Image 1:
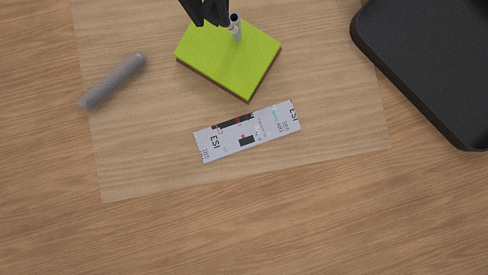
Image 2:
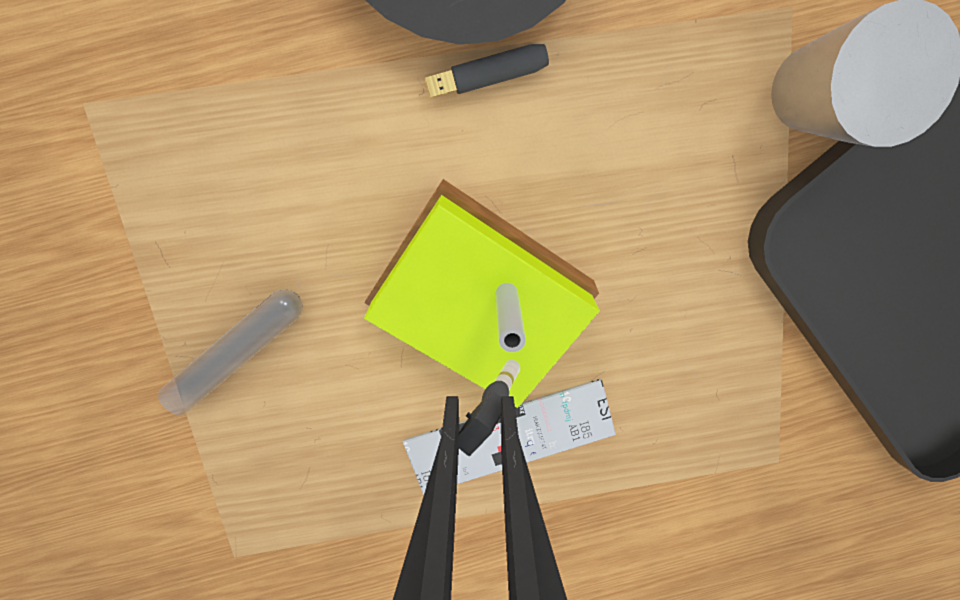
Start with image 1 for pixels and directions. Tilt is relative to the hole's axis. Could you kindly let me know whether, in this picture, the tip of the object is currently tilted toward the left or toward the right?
The tip is tilted toward the right.
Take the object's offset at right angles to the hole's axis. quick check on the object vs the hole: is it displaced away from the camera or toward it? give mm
toward the camera, 10.2 mm
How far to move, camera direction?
10.2 mm away from the camera.
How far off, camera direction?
10.2 mm too close to the camera.
